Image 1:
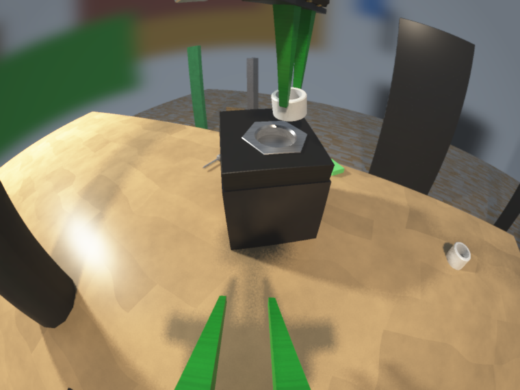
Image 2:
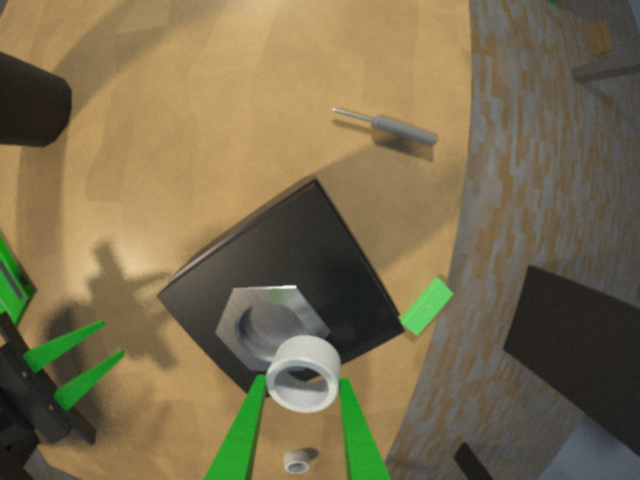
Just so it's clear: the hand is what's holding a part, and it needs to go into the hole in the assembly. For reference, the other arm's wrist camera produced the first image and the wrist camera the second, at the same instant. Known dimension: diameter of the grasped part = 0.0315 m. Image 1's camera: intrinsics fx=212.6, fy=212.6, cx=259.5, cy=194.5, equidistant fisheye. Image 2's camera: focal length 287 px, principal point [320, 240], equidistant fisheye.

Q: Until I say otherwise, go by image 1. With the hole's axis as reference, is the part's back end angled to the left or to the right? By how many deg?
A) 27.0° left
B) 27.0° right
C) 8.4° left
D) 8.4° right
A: C
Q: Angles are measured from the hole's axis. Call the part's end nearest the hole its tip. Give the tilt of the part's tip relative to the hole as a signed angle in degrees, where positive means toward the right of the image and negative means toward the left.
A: +8.4°
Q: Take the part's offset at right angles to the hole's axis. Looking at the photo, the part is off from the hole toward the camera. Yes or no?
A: No
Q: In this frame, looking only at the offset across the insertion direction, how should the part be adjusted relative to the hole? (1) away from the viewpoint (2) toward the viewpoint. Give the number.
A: 2
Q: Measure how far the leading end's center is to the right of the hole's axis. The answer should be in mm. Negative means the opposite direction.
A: 11
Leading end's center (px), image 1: [289, 112]
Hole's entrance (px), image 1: [275, 135]
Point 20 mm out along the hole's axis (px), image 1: [277, 115]
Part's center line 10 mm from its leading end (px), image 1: [289, 103]
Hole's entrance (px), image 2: [270, 333]
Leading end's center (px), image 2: [307, 363]
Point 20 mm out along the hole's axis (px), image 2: [265, 357]
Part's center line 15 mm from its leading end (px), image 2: [302, 382]
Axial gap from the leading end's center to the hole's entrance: 17 mm
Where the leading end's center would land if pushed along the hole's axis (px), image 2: [308, 343]
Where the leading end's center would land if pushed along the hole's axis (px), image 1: [288, 127]
